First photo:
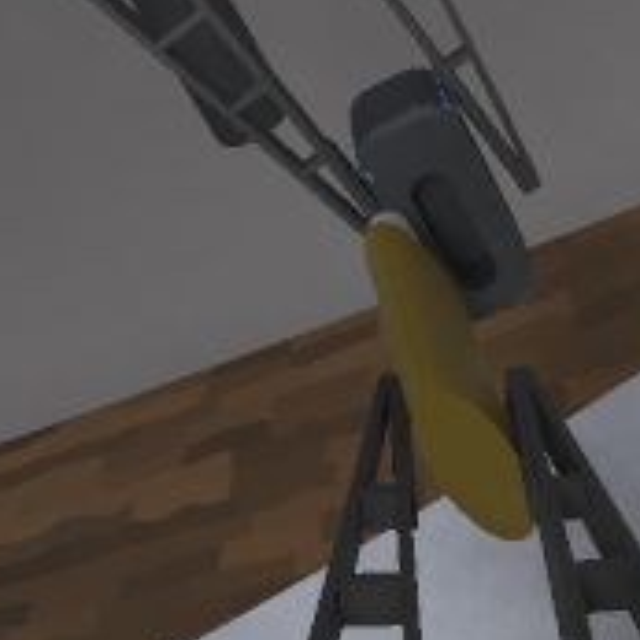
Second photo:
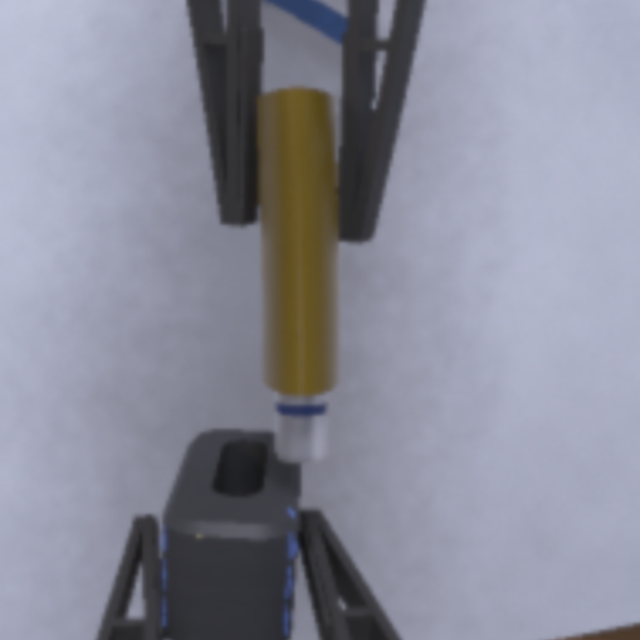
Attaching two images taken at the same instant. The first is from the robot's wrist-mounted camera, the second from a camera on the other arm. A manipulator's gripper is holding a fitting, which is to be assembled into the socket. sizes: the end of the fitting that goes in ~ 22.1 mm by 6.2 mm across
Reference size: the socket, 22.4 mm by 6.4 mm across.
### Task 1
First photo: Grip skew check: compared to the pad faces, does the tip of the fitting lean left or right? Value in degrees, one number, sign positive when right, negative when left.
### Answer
-8
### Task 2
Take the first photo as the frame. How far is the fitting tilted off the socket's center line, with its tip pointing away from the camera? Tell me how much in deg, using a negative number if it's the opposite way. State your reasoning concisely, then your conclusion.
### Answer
If it were straight, the fitting would be seen about 32° from end-on
It's seen about 37° from end-on
Its rear end leans 37 - 32 = 5° farther from the camera, so its tip points closer to the camera
=> -5
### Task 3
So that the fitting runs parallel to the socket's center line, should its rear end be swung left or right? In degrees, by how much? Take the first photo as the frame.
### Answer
3° left
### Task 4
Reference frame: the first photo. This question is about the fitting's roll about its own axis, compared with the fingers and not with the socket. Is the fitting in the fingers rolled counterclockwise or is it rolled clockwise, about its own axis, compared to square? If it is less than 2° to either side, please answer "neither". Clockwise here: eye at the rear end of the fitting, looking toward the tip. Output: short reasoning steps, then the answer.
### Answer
Across its tip, its midline runs from x=392, y=273 to x=427, y=255
Square in the fingers, that would run from x=390, y=267 to x=429, y=262
So it's rolled about 25° counterclockwise
=> Counterclockwise
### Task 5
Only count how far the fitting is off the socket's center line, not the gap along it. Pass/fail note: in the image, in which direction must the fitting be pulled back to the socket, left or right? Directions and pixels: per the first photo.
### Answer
Right
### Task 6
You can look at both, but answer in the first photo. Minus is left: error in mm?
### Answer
-7.7 mm
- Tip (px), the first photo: x=409, y=264
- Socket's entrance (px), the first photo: x=455, y=234
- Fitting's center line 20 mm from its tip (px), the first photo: x=438, y=349
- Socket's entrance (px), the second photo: x=241, y=466
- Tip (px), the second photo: x=301, y=444
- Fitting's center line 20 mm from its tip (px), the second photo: x=300, y=287
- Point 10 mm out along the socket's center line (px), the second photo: x=243, y=392
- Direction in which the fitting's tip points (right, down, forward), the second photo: [0.04, 0.98, 0.18]
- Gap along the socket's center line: 3.6 mm
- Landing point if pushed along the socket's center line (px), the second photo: x=300, y=470
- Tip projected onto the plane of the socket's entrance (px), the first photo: x=407, y=252
